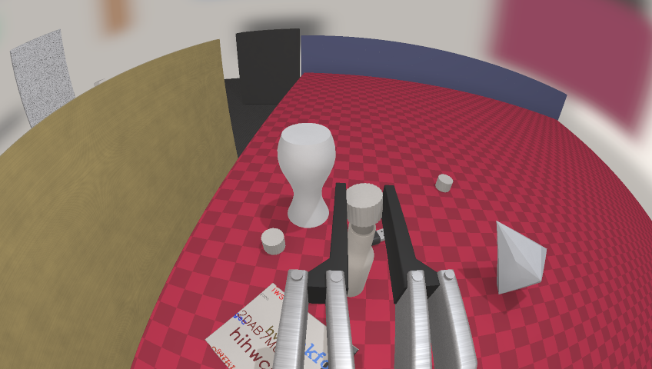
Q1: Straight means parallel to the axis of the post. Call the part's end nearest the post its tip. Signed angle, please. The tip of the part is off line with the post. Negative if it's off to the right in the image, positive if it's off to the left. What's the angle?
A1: -10°
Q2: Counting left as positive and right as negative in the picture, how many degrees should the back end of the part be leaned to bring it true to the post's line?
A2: -10°
